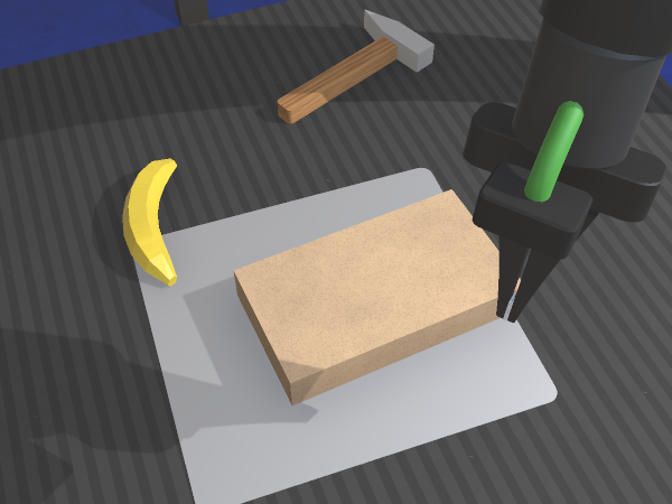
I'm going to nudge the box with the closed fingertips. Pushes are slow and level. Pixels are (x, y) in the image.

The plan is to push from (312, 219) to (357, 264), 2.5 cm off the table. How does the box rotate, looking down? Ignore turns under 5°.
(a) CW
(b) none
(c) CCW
b
